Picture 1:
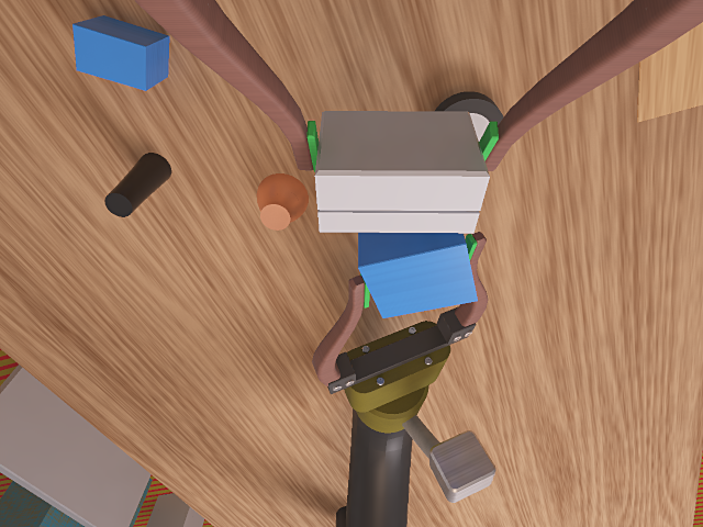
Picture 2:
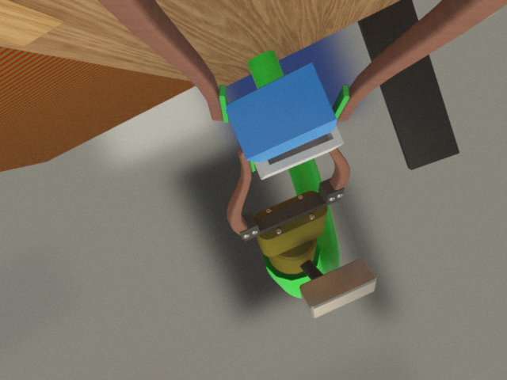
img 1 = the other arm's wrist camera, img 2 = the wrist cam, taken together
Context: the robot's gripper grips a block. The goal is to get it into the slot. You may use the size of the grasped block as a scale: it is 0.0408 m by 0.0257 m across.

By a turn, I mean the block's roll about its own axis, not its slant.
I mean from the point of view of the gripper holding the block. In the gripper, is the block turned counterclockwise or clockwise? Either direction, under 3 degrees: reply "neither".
Counterclockwise

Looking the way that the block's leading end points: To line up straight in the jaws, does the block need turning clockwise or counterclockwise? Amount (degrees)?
23 degrees clockwise

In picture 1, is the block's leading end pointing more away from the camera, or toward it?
Toward

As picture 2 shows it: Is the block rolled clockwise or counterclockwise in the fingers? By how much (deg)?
23 degrees counterclockwise
